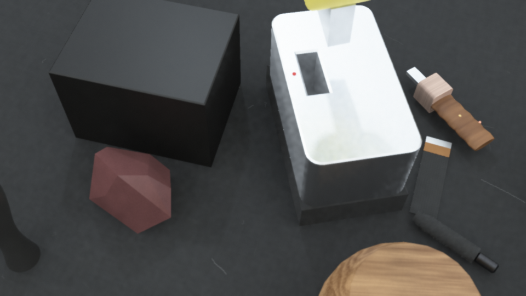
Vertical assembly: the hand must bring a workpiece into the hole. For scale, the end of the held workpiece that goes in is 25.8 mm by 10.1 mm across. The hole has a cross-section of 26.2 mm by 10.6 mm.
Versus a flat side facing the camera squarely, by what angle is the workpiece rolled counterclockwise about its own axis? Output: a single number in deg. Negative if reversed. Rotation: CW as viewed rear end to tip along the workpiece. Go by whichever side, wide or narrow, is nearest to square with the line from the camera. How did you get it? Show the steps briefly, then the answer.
Across its tip, its midline runs from [321, 24] to [342, 20]
Square to the camera, that would run from [320, 21] to [342, 23]
So it's rolled about 18° counterclockwise
Final answer: +18

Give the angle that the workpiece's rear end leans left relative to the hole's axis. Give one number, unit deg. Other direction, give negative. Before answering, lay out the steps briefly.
Tip at [331, 22]
10 mm back along its center line: [332, 8]
If it were straight, that would be at [334, 5]
The difference has a component of 0.8 px left
At about 2.32 px/mm, that's 0.8 / 2.32 = 0.3 mm
Its rear end leans asin(0.3 / 10) = 2° that way, so its tip points right
Final answer: +2

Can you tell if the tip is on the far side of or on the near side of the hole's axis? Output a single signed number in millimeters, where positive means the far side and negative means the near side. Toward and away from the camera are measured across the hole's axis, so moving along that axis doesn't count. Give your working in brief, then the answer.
Tip at [331, 22], hole at [312, 71]
Gap along the axis ≈ 25.6 mm
Pushed straight in, it lands at [325, 61]
Its miss has a component of 12.2 px to the far side
Scale that way ≈ 1.57 px/mm
Offset = 12.2 / 1.57 = 7.8 mm
Final answer: +7.8

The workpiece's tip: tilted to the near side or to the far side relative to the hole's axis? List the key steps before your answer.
Tip at [331, 22]
10 mm back along its center line: [332, 8]
If it were straight, that would be at [334, 5]
The difference has a component of 3.2 px to the near side
At about 1.61 px/mm, that's 3.2 / 1.61 = 2.0 mm
Its rear end leans asin(2.0 / 10) = 12° that way, so its tip points to the far side
Final answer: Far side
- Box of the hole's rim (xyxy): [296, 50, 330, 94]
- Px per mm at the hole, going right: 2.1
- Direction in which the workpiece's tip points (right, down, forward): [0.04, 0.38, 0.92]
